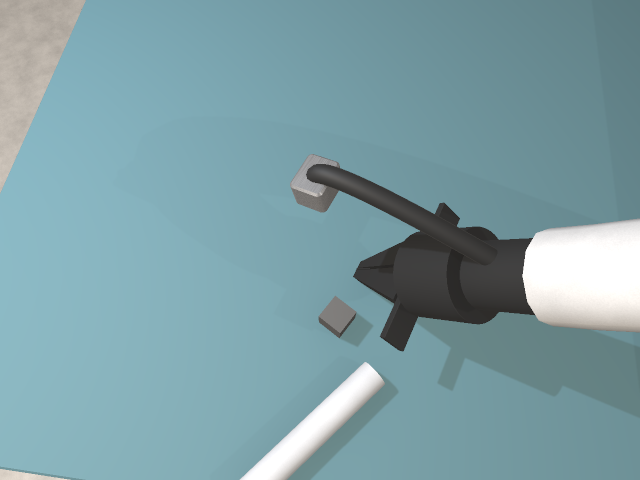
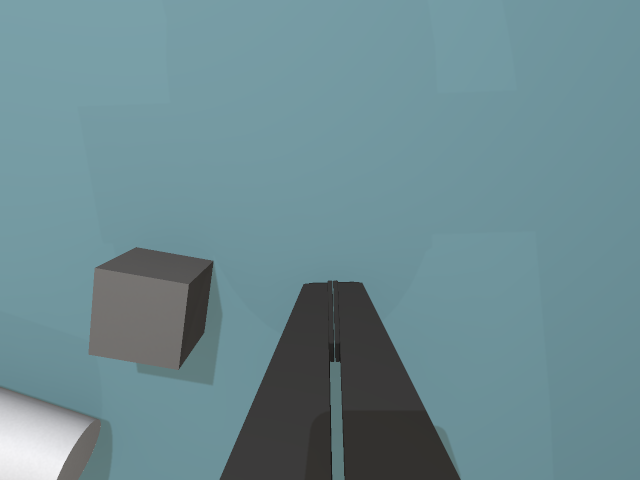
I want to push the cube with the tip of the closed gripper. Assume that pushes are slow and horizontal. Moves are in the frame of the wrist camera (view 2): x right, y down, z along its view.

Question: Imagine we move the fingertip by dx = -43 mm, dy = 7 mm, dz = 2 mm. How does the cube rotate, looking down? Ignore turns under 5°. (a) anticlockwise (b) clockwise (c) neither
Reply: b

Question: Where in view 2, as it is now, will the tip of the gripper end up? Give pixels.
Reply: (192, 314)

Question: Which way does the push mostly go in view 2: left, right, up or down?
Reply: left

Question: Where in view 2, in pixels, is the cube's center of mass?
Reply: (155, 304)

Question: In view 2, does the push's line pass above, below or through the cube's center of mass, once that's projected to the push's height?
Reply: Below it

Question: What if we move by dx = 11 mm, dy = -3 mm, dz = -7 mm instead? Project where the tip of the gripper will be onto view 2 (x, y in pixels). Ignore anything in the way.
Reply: (371, 284)
